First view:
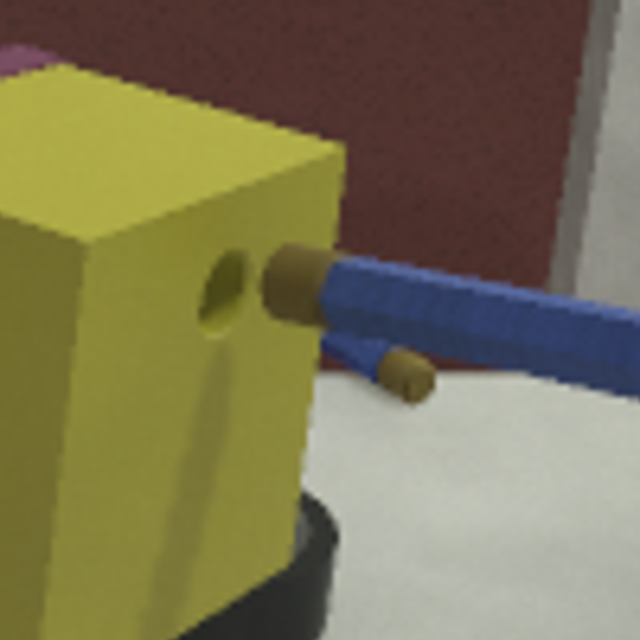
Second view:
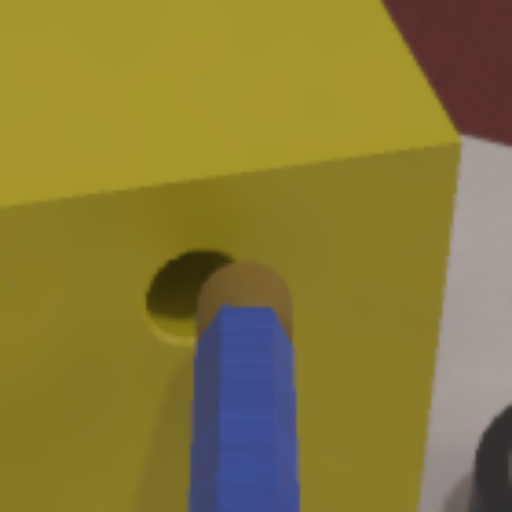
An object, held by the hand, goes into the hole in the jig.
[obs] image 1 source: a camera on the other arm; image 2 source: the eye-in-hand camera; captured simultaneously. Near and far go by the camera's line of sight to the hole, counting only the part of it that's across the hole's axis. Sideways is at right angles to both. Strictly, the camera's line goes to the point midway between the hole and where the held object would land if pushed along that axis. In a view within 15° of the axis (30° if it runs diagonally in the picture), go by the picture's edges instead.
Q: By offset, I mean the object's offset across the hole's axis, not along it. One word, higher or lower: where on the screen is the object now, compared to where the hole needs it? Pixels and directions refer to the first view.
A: higher
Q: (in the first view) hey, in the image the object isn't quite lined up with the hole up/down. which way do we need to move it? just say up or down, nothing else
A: down
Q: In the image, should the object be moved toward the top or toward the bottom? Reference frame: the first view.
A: Bottom
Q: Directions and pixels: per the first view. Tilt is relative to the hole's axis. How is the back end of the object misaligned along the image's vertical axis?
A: Tilted up
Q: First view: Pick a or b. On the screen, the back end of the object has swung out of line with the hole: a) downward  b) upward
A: b
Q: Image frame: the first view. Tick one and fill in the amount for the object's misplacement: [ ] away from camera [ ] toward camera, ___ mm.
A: Away from camera, 2.1 mm
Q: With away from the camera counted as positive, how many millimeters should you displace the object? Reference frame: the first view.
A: -2.1 mm
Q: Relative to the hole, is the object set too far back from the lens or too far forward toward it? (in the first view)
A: Too far back from the lens, 2.1 mm.
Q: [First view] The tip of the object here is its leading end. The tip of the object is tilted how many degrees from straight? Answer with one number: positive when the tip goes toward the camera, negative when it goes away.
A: -16°
